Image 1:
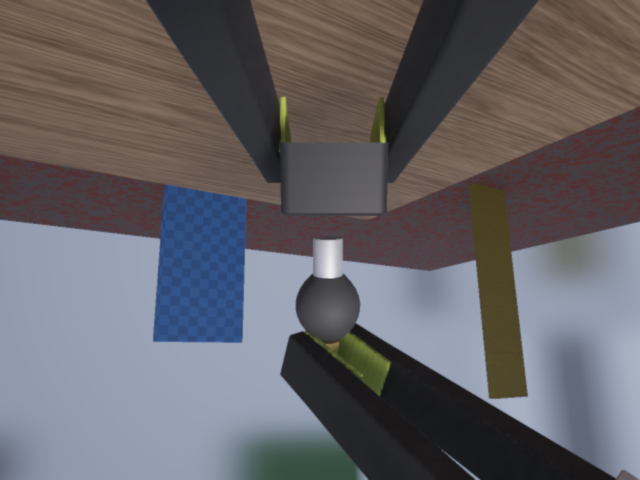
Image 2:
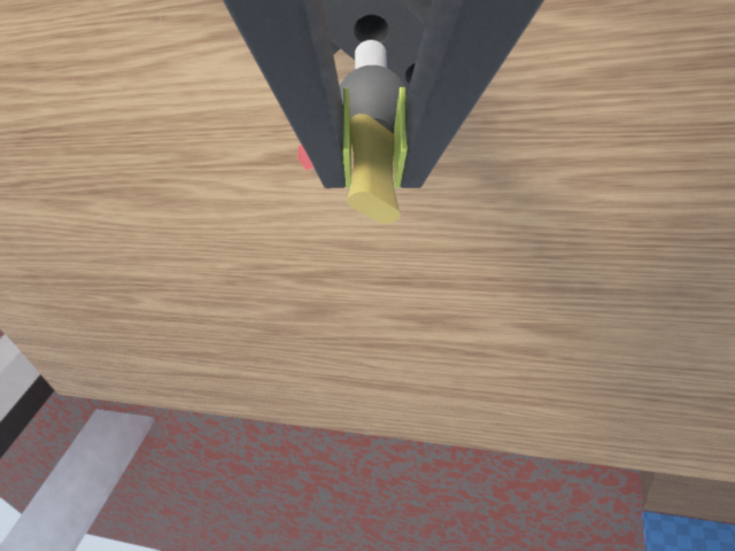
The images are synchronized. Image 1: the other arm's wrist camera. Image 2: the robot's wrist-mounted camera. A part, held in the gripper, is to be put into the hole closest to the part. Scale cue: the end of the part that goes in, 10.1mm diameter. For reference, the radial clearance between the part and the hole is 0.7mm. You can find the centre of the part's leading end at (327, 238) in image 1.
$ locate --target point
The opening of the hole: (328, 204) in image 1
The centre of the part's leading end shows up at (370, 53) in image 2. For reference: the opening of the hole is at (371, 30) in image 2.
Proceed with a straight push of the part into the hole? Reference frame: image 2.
Yes. It's lined up and straight, so guide it straight in.

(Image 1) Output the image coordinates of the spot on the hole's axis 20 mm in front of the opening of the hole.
(328, 263)

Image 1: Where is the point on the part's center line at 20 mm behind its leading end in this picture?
(327, 295)

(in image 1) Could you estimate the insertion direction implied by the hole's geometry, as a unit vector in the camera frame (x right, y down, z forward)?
[0.00, -0.99, -0.14]

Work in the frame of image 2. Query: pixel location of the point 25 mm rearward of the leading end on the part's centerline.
(372, 109)

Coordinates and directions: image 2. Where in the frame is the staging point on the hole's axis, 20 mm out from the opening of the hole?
(372, 72)

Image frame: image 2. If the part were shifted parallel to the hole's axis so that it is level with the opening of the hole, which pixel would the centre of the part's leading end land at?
(370, 30)

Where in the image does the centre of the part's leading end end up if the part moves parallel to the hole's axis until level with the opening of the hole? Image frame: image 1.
(327, 204)
